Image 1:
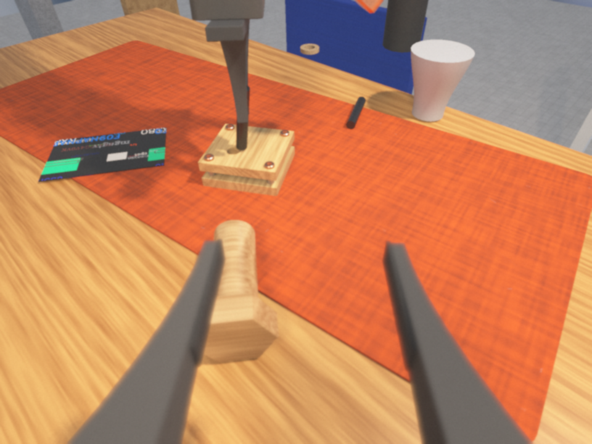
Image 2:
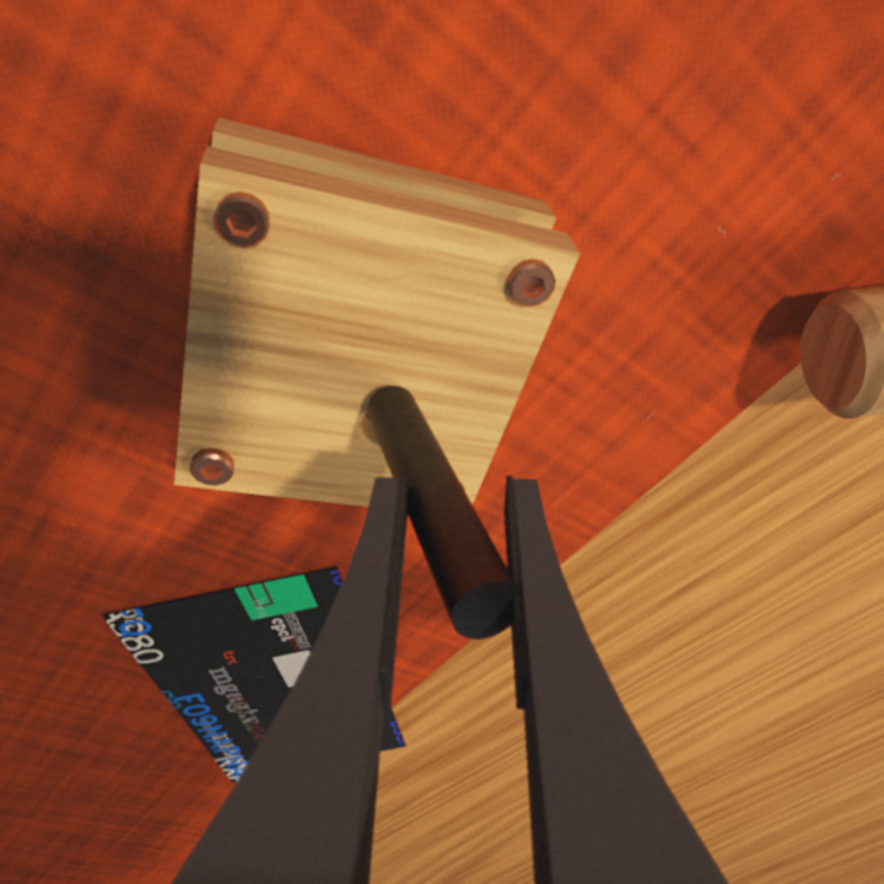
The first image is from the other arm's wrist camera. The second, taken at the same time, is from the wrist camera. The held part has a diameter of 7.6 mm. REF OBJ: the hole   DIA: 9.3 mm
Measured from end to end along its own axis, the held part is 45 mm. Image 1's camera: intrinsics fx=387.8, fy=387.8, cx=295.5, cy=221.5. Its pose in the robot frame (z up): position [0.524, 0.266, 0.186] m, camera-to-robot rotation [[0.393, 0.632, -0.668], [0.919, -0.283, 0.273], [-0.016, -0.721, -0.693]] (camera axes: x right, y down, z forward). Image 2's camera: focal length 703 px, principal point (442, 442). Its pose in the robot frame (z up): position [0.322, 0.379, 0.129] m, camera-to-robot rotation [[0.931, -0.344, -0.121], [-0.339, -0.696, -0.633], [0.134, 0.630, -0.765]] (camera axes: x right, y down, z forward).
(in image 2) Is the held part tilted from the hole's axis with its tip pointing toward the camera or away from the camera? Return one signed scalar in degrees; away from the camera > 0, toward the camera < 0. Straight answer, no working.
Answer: 8
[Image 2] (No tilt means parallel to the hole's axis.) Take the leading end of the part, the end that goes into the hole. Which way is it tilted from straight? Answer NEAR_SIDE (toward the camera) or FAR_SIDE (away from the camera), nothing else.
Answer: FAR_SIDE
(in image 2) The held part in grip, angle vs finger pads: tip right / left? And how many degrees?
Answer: left, 17 degrees
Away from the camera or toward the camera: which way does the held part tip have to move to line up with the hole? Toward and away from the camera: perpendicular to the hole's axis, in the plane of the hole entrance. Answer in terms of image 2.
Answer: away
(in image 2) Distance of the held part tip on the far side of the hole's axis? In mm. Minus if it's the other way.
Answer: -6
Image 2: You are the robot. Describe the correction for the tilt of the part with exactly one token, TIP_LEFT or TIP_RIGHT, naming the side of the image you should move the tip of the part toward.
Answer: TIP_RIGHT
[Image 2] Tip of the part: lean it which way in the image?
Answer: Right
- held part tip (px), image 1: (241, 146)
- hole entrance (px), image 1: (233, 149)
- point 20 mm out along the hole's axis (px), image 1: (229, 123)
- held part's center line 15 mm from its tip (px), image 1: (242, 128)
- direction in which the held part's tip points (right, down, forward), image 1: [-0.14, 0.61, 0.78]
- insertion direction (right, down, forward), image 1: [0.02, 0.72, 0.69]
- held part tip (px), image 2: (391, 407)
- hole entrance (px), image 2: (391, 427)
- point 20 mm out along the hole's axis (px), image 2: (402, 517)
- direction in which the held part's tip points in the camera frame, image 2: [-0.27, -0.49, 0.83]
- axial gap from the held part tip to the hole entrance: 2 mm
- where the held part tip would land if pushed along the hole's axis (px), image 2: (390, 398)
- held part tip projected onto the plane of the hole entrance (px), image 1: (242, 149)
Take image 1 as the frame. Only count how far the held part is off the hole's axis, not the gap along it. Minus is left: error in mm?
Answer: 6 mm
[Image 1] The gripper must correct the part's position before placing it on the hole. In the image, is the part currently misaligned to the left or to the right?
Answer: To the right
